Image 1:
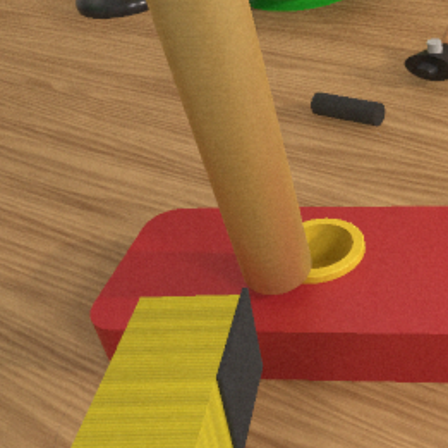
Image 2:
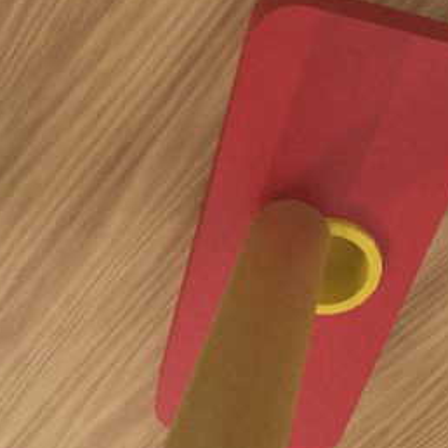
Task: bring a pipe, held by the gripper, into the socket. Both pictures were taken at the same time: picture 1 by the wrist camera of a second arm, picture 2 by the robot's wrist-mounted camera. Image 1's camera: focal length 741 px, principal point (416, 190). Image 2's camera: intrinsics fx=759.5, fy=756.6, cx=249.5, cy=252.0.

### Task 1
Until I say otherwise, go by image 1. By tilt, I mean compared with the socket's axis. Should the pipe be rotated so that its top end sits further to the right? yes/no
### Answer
yes

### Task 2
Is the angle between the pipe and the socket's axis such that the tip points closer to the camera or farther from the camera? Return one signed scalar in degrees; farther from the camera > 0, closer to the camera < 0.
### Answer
+10

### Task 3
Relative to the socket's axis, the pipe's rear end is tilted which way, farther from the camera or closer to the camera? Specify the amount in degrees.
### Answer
Closer, 10 deg

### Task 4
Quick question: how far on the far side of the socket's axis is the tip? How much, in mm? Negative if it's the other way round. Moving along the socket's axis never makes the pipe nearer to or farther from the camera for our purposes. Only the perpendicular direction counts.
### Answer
-8.1

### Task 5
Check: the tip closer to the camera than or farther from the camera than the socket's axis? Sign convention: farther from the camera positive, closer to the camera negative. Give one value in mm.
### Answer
-8.1
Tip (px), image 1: (277, 267)
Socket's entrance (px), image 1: (317, 245)
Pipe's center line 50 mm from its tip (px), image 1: (237, 131)
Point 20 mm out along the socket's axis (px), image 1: (306, 189)
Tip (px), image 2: (290, 235)
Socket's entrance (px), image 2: (326, 271)
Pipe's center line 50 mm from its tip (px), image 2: (248, 372)
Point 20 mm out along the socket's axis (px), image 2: (332, 320)
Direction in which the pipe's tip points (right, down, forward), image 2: [0.20, -0.52, 0.83]
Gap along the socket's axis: 1.9 mm
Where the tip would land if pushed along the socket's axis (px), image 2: (289, 231)
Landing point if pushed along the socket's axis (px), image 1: (278, 272)

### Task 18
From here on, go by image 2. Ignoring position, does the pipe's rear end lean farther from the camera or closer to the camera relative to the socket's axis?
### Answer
Closer

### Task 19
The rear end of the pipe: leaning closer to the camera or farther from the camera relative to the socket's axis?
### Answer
Closer

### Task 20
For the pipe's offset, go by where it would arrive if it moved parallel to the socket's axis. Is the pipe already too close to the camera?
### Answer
Yes

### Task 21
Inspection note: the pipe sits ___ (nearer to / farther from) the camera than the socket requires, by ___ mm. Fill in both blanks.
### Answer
Nearer to, 12.6 mm

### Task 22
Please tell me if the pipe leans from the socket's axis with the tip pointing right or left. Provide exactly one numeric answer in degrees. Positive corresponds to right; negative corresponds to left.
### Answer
+10
